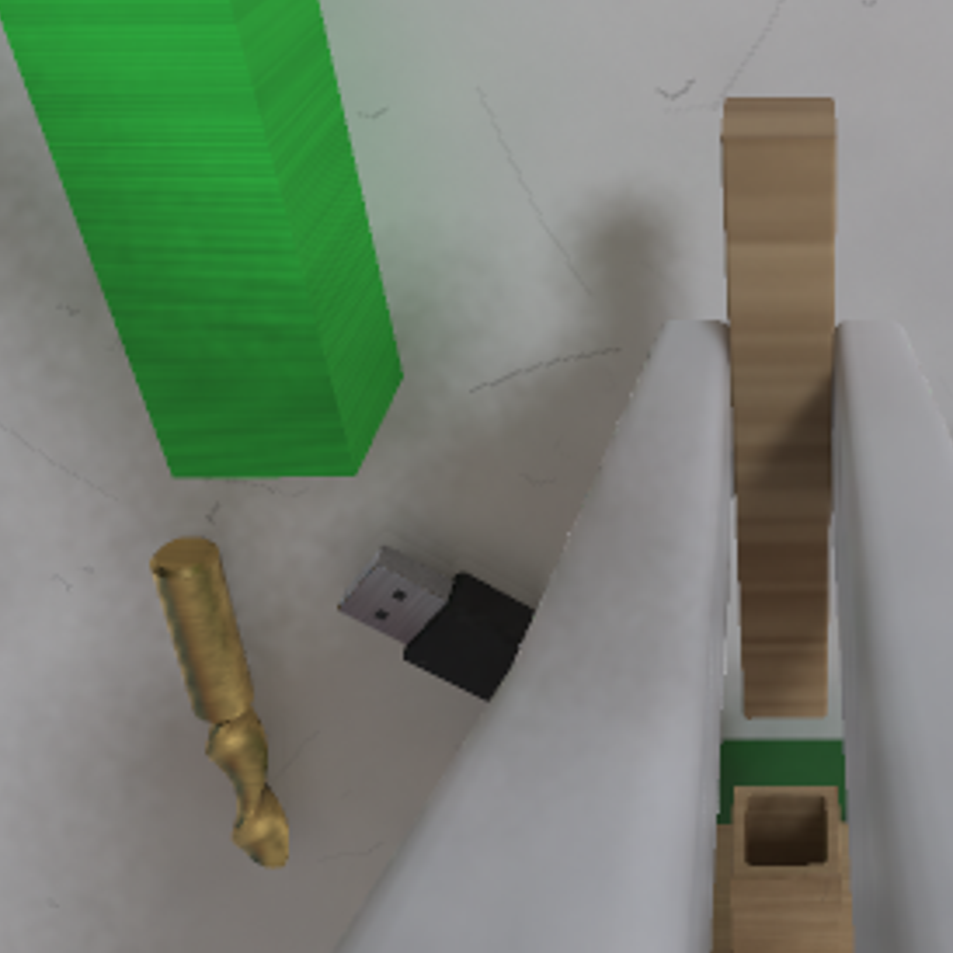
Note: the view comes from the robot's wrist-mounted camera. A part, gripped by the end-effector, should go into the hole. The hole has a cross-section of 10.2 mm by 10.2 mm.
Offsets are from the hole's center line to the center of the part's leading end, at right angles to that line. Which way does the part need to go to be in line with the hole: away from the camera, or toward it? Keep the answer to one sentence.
It needs to go away from the camera.
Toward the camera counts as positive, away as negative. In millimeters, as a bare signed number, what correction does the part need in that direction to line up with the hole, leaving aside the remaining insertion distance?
-1.2
